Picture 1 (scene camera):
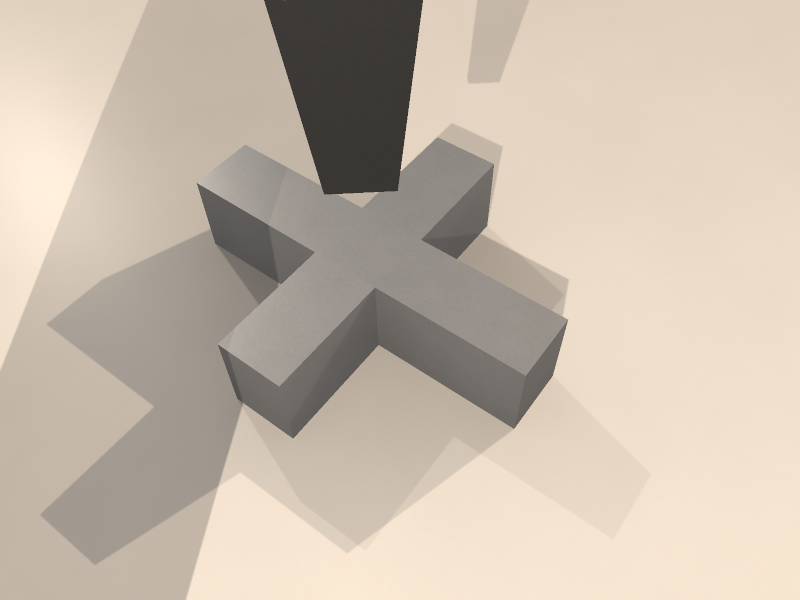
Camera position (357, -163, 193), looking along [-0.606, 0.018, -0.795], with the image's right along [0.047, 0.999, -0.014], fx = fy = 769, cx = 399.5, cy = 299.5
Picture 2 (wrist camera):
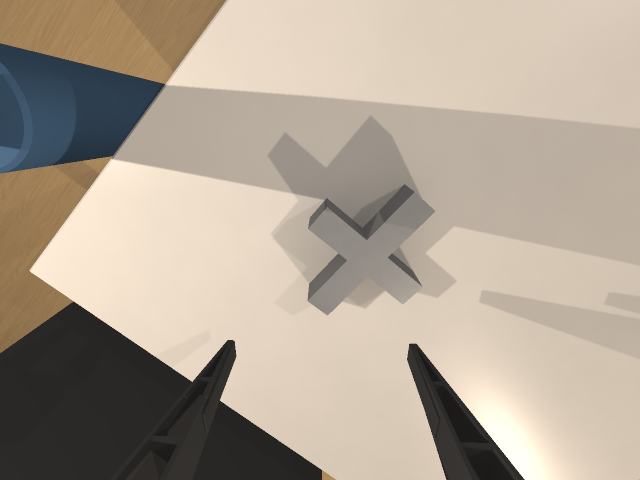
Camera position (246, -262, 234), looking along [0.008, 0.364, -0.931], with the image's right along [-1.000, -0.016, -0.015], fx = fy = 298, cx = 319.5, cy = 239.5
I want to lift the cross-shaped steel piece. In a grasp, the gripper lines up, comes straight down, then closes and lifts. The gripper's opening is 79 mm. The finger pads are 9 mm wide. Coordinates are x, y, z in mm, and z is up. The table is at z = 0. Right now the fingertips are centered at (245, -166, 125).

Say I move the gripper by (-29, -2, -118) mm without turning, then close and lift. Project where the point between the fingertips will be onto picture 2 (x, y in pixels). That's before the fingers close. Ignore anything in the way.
(358, 247)

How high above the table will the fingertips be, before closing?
7 mm

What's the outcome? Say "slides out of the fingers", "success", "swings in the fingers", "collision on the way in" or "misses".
success

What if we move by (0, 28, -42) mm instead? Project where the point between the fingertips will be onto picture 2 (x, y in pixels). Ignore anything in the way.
(321, 337)

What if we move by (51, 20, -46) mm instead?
(240, 321)

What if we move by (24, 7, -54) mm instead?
(284, 298)

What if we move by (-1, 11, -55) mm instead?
(323, 302)
